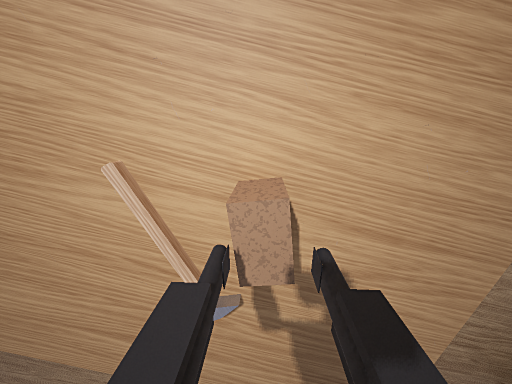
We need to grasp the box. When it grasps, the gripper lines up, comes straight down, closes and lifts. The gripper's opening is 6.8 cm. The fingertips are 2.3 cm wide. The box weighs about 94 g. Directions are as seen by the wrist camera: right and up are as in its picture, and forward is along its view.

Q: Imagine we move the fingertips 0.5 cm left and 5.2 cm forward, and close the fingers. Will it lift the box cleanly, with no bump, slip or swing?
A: Yes.
